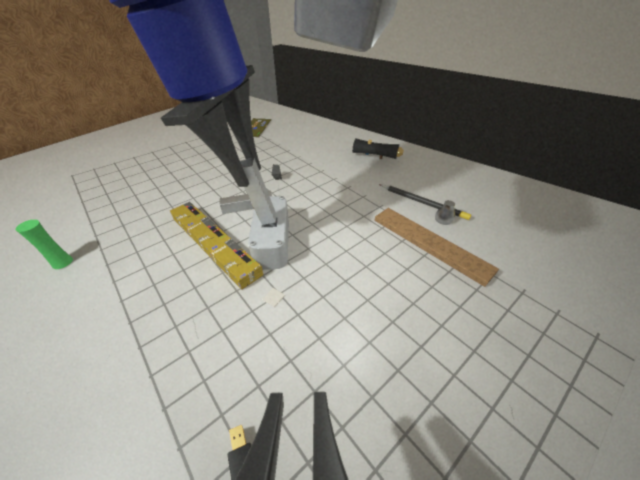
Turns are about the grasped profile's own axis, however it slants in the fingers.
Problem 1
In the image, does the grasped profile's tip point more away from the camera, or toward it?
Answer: Away
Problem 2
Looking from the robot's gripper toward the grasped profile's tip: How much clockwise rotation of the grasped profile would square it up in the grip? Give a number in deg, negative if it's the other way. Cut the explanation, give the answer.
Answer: 22
